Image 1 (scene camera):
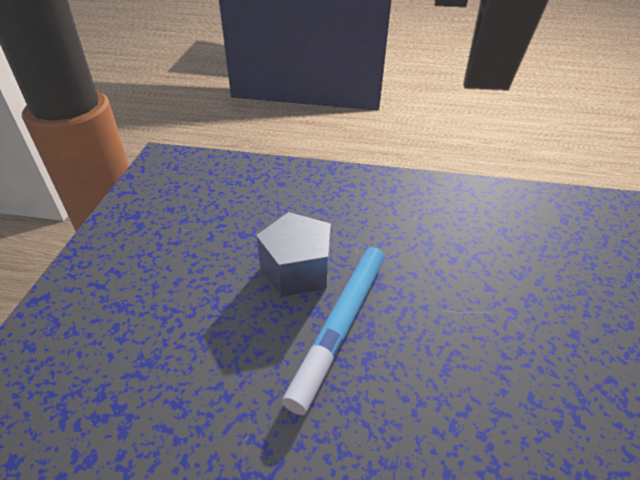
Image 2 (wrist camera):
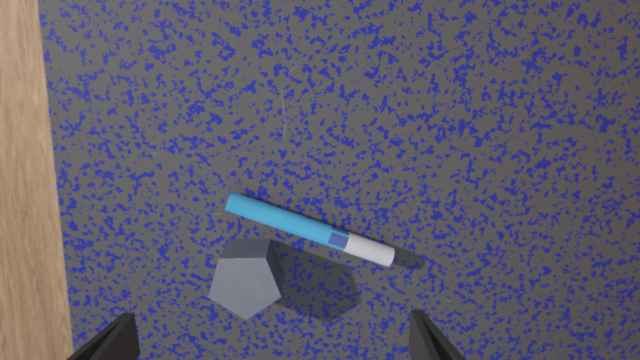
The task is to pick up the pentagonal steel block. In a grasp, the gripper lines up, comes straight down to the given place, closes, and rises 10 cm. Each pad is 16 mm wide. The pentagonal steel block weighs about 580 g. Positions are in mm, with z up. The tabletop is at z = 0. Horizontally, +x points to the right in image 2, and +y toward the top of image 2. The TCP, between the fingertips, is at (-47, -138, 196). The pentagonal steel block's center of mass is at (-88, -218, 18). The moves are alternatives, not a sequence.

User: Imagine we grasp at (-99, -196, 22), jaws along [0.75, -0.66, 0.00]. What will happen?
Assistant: A finger hits the pentagonal steel block on the way in.

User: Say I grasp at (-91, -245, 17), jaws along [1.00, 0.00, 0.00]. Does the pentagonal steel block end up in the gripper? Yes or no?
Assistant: No

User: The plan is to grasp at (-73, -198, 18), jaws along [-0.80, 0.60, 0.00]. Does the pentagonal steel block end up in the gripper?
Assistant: No.
